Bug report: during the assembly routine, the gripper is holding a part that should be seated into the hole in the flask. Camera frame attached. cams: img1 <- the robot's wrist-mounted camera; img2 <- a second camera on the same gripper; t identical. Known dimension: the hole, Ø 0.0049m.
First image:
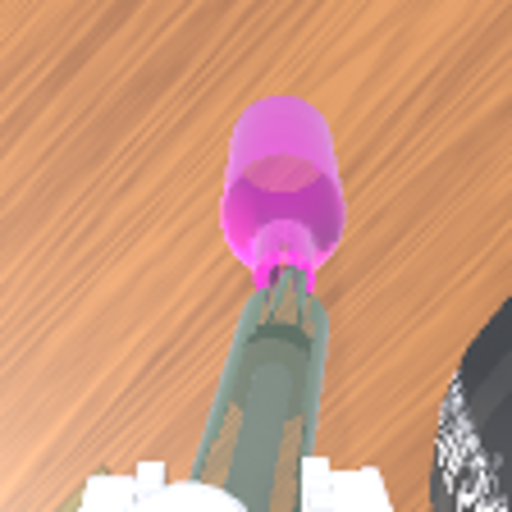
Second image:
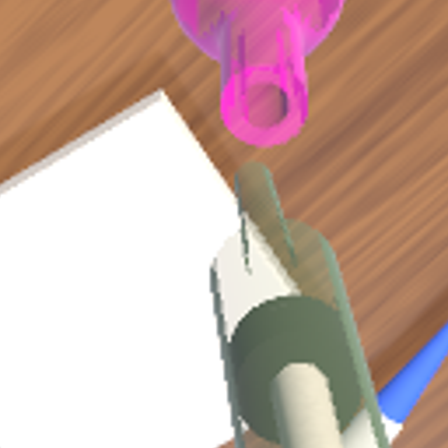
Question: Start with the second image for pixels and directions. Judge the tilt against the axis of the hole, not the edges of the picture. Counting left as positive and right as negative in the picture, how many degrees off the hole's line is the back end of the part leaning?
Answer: -4°

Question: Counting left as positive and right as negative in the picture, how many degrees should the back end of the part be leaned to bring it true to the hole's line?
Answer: 4°

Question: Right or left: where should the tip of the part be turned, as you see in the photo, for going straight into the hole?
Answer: right

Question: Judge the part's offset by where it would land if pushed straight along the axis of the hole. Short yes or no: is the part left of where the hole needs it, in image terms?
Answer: Yes

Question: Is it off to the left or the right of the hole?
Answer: left

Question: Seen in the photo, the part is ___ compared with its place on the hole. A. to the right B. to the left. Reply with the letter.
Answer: B

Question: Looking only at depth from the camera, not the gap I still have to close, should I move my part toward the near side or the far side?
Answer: Toward the near side.

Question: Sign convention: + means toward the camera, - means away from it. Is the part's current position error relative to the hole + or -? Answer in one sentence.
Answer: The error is -.
